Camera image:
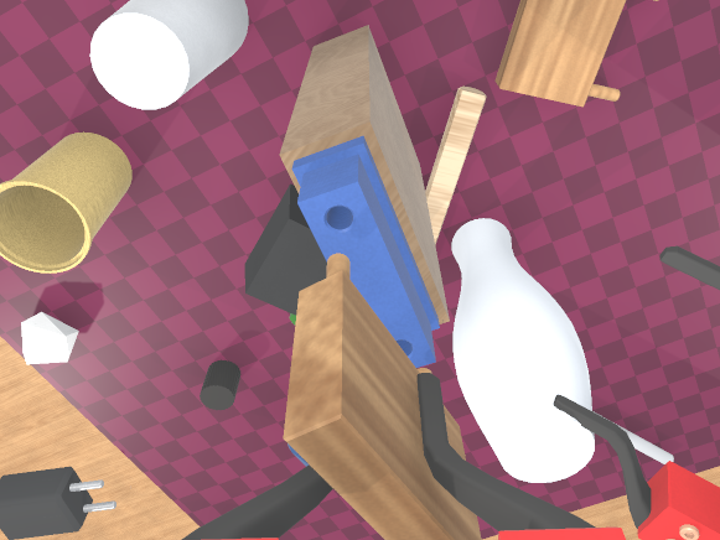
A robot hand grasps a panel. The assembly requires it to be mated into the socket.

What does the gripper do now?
Tilt the panel's back end 2° toward the camera, pivoting on its leading end. Twist it 9° clockwise, as seen from its back end. Move the panel 2.2 mm left and 6.9 mm toward the camera. Then guide it straight in.

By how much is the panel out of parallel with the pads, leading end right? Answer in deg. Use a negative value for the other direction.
-2

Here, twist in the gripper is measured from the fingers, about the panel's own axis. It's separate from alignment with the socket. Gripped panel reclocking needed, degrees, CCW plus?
-28°
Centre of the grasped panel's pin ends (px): (383, 321)
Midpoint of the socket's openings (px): (372, 289)
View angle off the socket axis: 35°
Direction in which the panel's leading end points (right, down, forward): [-0.05, -0.53, 0.84]
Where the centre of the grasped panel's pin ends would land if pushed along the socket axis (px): (382, 312)
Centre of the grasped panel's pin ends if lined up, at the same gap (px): (372, 297)
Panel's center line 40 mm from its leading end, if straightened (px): (388, 464)
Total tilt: 3°
